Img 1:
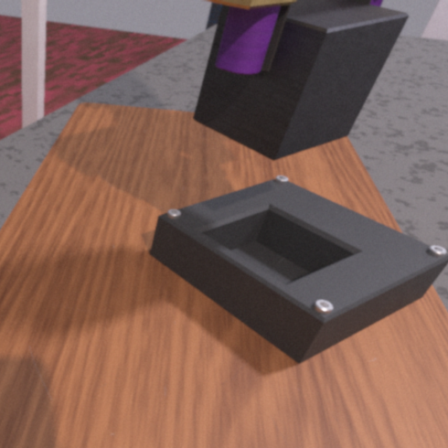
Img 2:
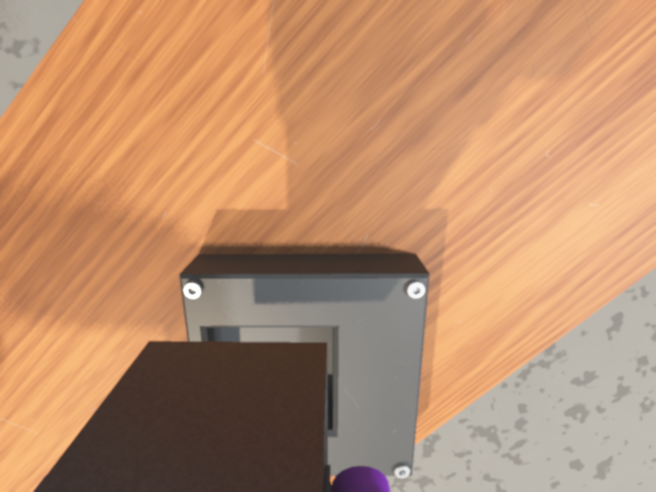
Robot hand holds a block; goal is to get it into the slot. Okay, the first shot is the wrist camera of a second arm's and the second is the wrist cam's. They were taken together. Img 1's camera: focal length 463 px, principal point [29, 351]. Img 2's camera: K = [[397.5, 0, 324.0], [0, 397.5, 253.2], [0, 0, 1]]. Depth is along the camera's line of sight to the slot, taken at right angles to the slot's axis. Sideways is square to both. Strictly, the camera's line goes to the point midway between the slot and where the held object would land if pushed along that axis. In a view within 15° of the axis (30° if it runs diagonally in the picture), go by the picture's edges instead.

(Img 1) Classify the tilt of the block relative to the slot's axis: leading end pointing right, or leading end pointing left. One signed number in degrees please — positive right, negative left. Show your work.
Leading end at [267, 128]
30 mm back along its center line: [296, 53]
If it were straight, that would be at [294, 52]
The difference has a component of 2.5 px right
At about 2.62 px/mm, that's 2.5 / 2.62 = 1.0 mm
Its back end leans asin(1.0 / 30) = 2° that way, so its leading end points left
Answer: -2
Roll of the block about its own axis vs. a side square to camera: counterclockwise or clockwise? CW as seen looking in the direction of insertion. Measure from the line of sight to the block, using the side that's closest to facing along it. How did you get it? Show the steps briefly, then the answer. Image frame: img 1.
Across its leading end, its midline runs from [230, 111] to [310, 148]
Square to the camera, that would run from [216, 119] to [321, 139]
So it's rolled about 33° clockwise
Answer: Clockwise
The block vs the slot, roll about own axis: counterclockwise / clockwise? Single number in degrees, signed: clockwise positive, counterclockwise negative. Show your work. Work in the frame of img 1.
Across its leading end, its midline runs from [230, 111] to [310, 148]
Matched to the slot, that would run from [230, 111] to [309, 148]
So it's rolled about 0°
Answer: 0
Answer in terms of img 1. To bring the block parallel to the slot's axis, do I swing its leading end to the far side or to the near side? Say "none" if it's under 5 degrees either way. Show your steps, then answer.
If it were straight, the block would be seen about 73° from end-on
It's seen about 70° from end-on
Its back end leans 73 - 70 = 3° to the near side, so its leading end points to the far side
Answer: none
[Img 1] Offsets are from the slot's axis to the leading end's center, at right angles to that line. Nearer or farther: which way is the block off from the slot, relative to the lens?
Farther
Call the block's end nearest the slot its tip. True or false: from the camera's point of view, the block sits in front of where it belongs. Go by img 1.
False
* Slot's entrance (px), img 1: [276, 239]
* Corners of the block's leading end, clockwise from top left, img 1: [194, 120], [262, 102], [343, 137], [273, 160]
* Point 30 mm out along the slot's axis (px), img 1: [302, 180]
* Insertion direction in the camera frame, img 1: [0.00, 0.71, 0.70]
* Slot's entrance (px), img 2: [272, 384]
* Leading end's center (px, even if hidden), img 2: [245, 409]
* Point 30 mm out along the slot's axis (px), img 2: [261, 439]
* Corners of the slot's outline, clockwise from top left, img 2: [205, 330], [333, 329], [333, 433], [216, 433]
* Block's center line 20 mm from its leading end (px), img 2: [228, 470]
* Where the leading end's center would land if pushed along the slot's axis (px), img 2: [266, 331]
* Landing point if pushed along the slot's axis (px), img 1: [236, 218]
